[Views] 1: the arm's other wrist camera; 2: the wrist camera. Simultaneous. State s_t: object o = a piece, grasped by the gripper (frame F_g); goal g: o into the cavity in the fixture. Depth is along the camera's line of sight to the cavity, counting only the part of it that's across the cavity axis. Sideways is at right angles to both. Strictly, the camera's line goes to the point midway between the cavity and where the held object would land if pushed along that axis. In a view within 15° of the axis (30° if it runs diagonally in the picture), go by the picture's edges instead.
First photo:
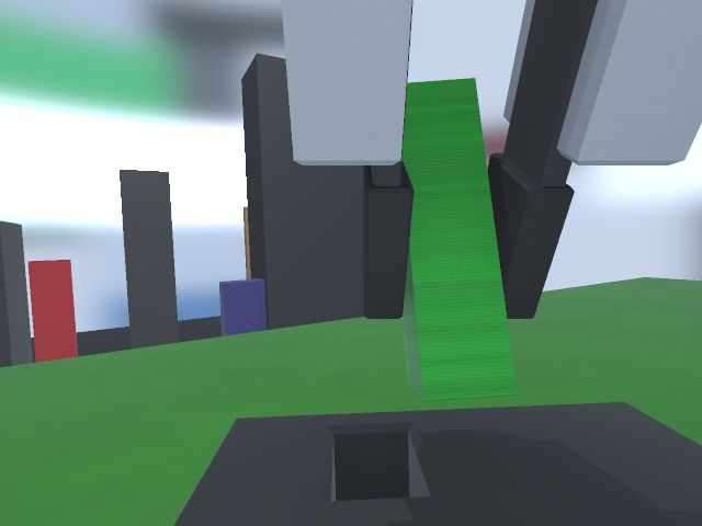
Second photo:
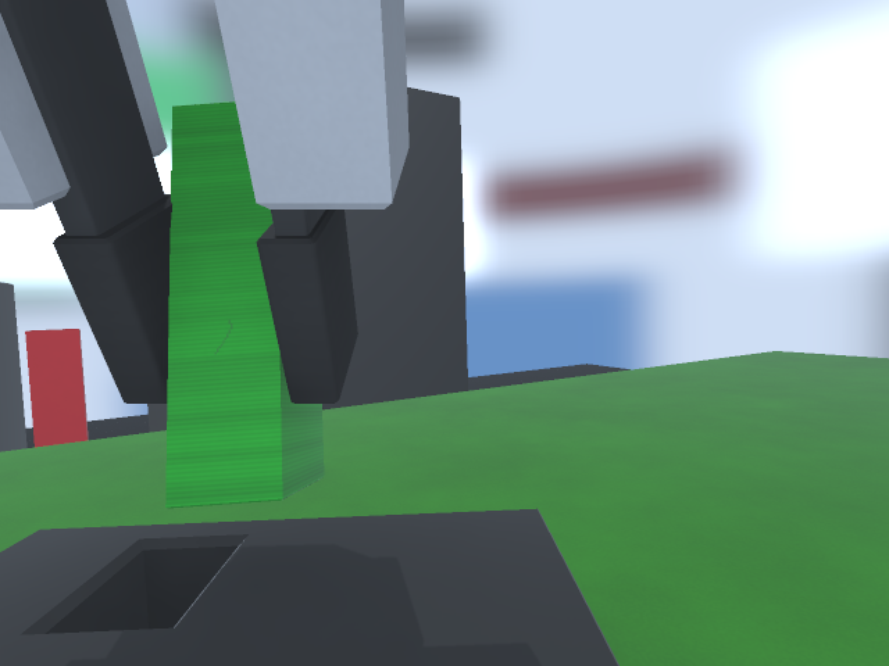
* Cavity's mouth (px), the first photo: x=375, y=454
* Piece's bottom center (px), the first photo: x=454, y=387
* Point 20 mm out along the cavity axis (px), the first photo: x=372, y=353
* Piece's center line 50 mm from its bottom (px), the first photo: x=428, y=147
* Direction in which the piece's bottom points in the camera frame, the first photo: [0.07, 0.99, -0.15]
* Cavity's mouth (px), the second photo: x=154, y=575
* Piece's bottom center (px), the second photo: x=256, y=491
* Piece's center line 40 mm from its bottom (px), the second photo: x=253, y=243
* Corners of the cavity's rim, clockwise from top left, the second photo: x=39, y=627, x=142, y=542, x=238, y=538, x=169, y=621
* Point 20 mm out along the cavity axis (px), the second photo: x=145, y=448
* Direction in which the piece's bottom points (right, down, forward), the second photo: [0.07, 0.99, -0.15]
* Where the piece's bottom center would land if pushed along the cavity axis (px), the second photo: x=260, y=568
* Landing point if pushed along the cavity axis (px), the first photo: x=455, y=449
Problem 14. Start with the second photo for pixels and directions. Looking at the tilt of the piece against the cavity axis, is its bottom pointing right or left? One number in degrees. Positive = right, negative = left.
-3.6
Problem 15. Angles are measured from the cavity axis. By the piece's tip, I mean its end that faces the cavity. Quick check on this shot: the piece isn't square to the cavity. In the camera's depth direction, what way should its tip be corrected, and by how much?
Away from the camera, 12.0°
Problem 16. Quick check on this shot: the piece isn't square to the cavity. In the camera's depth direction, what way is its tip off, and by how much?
Toward the camera, 12.0°
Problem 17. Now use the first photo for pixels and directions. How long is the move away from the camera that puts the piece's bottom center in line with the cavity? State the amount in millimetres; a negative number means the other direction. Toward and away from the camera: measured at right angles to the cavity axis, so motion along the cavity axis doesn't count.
-3.5
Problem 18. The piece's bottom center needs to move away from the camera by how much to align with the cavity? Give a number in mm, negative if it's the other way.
-3.5
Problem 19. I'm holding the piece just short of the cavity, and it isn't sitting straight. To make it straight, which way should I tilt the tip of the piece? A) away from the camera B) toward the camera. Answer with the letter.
A
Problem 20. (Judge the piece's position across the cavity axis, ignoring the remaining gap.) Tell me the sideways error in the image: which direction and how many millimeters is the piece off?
Right, 15.6 mm
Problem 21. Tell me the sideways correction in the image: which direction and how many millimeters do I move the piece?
Left, 15.6 mm
